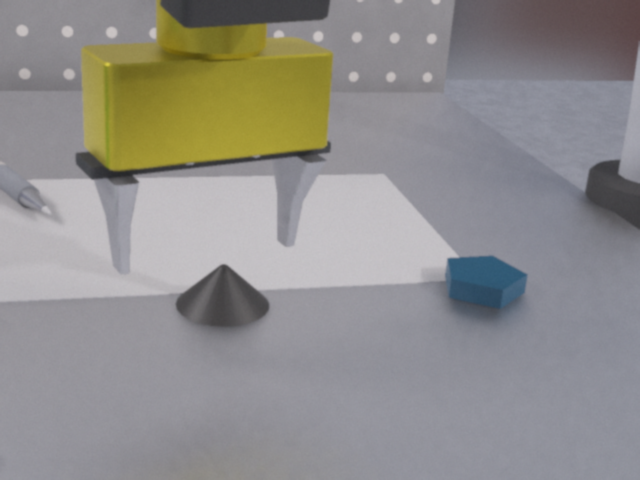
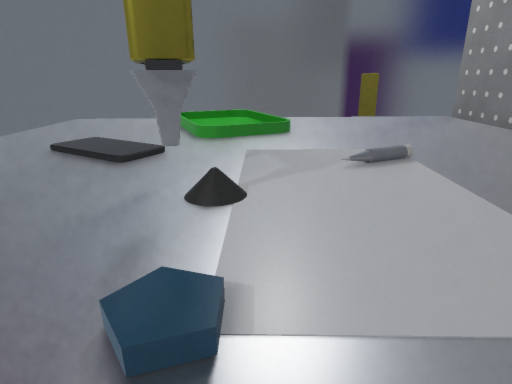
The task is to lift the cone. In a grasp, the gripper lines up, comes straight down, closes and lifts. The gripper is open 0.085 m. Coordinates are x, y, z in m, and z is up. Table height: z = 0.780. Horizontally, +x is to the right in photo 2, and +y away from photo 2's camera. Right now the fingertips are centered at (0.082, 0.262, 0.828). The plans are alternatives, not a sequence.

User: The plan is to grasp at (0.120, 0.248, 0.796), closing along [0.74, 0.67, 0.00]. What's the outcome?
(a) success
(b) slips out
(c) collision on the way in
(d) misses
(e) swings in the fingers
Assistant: b

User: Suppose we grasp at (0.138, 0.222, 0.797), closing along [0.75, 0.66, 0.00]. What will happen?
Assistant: The fingers miss it, and close on air.
